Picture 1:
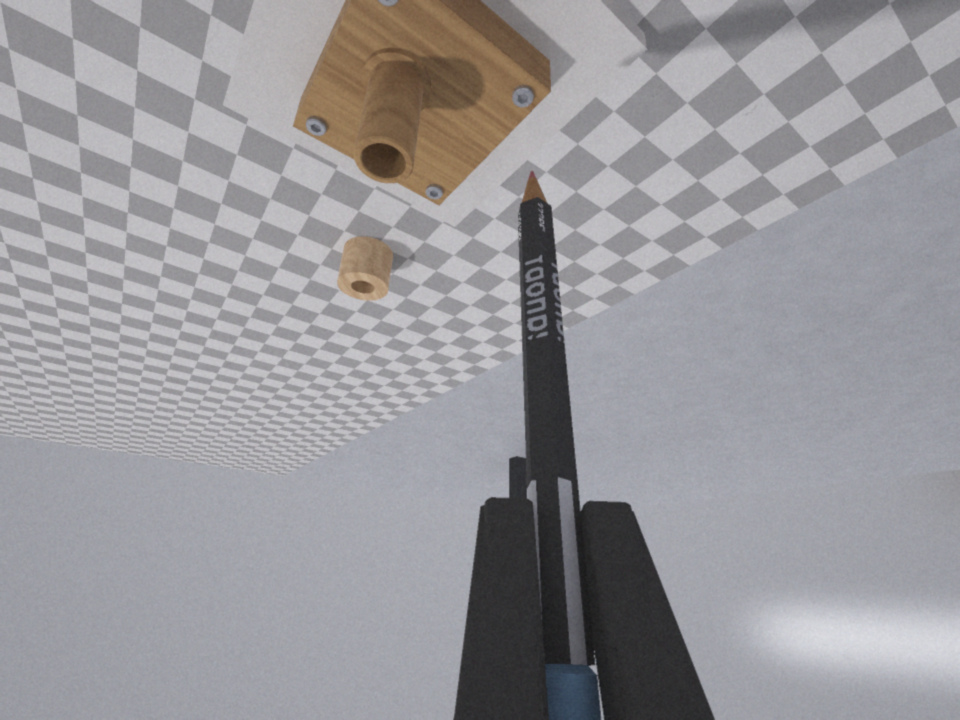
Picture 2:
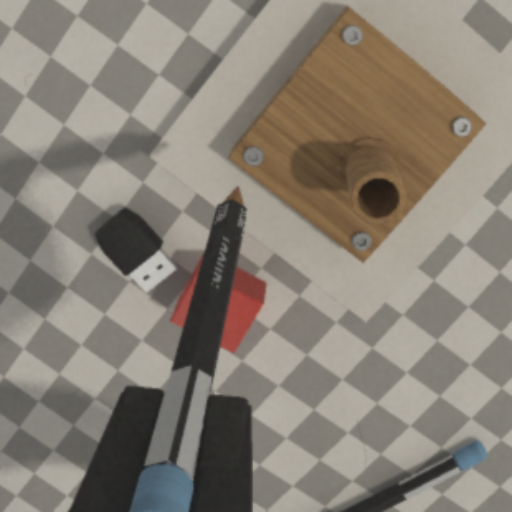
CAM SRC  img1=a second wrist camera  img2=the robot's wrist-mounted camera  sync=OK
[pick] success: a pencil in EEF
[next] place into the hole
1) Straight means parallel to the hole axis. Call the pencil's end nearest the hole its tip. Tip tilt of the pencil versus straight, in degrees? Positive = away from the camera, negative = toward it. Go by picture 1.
+8.8°
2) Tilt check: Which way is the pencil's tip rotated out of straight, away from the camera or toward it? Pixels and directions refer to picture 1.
The tip is rotated 8.8° away from the camera.
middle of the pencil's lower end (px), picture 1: (531, 172)
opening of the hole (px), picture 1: (383, 162)
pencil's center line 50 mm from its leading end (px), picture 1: (542, 334)
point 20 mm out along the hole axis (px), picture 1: (373, 226)
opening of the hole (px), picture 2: (378, 198)
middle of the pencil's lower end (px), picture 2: (237, 187)
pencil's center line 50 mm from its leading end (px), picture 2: (212, 292)
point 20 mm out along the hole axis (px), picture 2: (385, 223)
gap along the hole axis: 0.2 mm
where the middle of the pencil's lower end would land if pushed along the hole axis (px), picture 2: (237, 187)
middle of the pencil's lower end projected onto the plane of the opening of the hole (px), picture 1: (531, 171)
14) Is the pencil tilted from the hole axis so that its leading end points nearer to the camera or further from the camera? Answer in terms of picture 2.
nearer
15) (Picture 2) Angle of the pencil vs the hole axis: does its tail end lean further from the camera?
yes
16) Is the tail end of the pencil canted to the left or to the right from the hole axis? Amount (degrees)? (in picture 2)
left, 0.9°
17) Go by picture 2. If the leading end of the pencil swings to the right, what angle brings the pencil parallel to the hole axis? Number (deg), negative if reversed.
-0.9
